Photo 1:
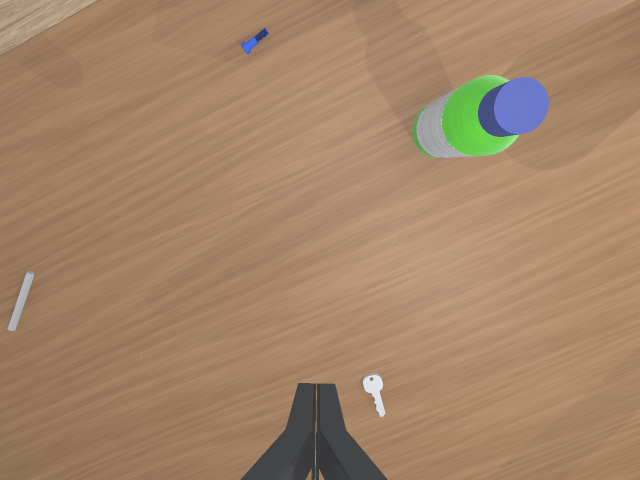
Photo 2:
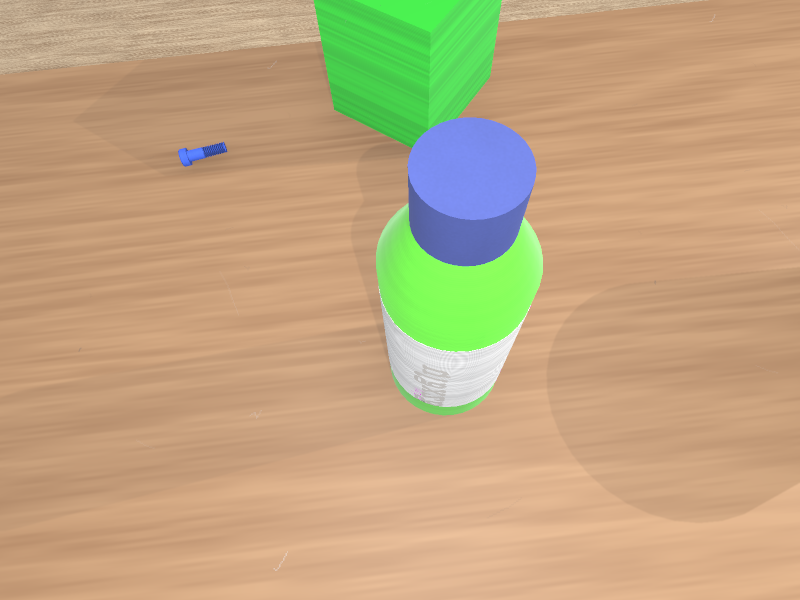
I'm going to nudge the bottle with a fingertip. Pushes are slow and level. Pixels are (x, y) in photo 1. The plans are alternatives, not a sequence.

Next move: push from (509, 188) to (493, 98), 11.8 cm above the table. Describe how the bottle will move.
It starts to tip over.

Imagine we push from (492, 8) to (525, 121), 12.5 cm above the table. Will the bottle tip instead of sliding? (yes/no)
yes
